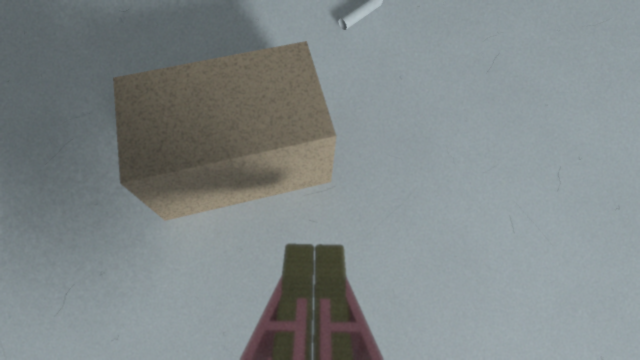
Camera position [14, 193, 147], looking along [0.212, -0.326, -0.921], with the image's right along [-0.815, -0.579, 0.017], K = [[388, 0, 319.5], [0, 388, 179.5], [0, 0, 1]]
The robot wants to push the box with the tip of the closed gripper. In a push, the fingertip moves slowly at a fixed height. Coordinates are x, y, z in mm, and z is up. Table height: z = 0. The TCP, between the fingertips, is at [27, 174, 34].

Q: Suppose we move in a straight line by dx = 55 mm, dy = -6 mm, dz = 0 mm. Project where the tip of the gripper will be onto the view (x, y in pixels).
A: [189, 144]

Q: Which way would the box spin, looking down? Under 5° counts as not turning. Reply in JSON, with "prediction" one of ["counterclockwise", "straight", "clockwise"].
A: {"prediction": "clockwise"}
